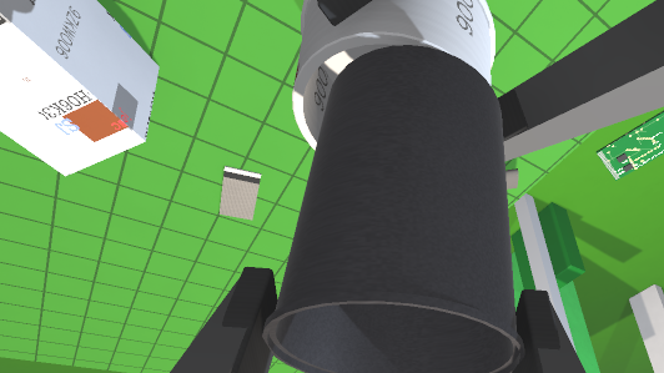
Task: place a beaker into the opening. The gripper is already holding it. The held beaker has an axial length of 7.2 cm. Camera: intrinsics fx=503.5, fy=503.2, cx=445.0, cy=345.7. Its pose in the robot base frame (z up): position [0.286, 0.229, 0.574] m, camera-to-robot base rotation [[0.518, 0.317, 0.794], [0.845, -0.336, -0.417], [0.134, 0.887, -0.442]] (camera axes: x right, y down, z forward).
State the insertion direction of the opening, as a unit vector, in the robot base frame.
[0.00, 0.19, -0.98]

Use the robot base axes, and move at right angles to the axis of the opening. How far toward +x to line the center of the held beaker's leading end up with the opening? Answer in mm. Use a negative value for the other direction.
-1.5

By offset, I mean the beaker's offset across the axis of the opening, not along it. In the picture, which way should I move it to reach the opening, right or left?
left

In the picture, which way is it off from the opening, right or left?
right

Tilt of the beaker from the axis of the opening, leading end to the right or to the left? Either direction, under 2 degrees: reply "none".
none

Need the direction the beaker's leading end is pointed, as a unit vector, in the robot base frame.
[0.01, 0.20, -0.98]

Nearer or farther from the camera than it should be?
nearer
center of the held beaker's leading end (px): [415, 123]
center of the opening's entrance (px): [393, 124]
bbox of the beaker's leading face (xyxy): [328, 45, 501, 180]
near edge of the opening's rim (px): [396, 45]
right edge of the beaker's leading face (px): [499, 135]
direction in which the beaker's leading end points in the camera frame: [0.04, -0.93, 0.36]
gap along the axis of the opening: 1.9 mm
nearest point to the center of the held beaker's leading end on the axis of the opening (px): [392, 129]
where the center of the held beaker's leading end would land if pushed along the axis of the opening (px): [415, 118]
